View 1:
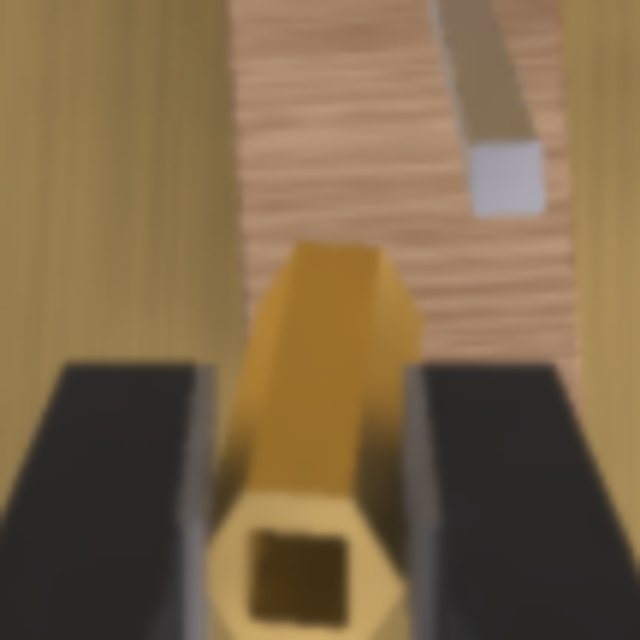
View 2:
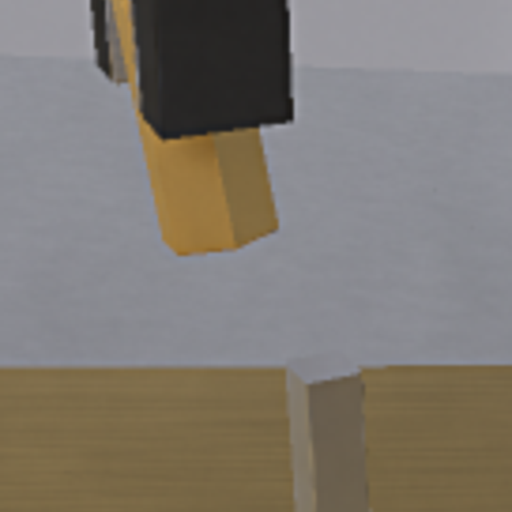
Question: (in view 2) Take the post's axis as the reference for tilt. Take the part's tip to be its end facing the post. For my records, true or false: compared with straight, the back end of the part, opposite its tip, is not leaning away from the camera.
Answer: False

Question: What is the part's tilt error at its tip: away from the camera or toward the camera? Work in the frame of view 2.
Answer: The tip is off by 5° toward the camera.

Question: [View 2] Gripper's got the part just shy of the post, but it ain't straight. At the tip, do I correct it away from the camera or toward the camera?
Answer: Away

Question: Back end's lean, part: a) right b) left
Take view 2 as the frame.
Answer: b

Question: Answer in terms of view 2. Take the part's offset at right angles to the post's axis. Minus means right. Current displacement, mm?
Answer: 9.9 mm

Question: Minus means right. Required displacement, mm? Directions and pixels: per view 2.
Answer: -9.9 mm

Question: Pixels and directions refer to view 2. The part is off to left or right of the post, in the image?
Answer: Left

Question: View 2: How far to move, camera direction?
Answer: 12.8 mm toward the camera.

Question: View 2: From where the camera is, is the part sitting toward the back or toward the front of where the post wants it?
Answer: back

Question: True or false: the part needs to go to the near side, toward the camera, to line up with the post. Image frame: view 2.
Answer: True
